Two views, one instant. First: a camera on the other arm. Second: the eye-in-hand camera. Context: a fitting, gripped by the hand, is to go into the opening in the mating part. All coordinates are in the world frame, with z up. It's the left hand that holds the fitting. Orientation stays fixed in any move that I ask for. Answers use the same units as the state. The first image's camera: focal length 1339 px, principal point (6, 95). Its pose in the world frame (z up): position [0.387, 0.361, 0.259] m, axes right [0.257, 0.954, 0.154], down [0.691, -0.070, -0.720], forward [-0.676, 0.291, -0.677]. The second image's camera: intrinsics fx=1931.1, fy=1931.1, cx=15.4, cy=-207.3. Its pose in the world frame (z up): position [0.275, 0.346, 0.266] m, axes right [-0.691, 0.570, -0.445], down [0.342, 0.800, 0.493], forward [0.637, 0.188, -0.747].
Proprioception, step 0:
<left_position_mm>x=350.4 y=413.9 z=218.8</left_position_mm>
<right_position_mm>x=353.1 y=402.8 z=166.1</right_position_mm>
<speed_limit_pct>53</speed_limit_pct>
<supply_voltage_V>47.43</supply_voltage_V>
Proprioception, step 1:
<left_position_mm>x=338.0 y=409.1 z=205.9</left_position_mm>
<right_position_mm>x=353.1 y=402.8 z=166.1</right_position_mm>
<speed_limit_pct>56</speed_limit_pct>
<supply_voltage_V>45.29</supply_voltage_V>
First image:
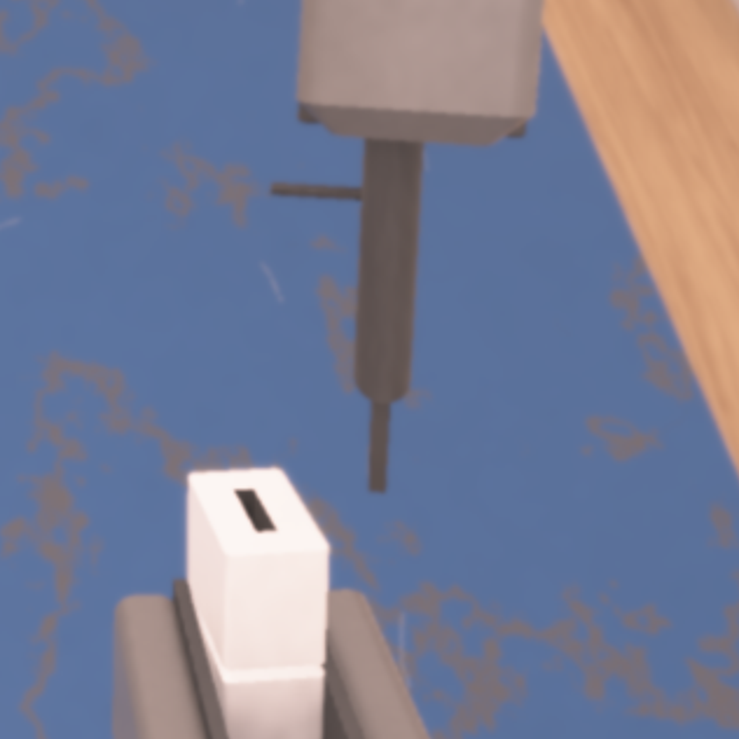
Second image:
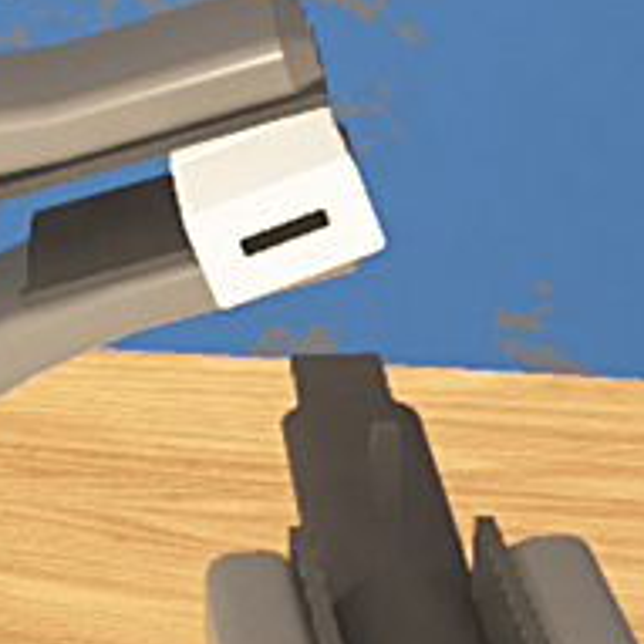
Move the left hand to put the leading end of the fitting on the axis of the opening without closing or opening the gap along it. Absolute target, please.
x=336.4 y=401.1 z=204.9
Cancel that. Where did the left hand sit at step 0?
x=350.4 y=413.9 z=218.8
